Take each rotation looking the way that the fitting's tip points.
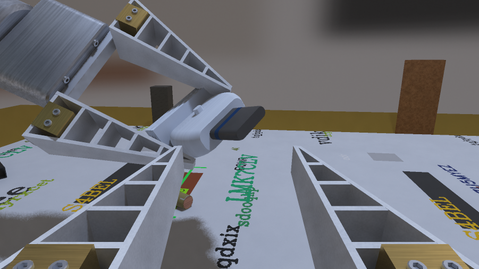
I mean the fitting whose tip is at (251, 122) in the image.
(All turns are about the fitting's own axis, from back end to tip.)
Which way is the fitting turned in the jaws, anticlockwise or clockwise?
anticlockwise
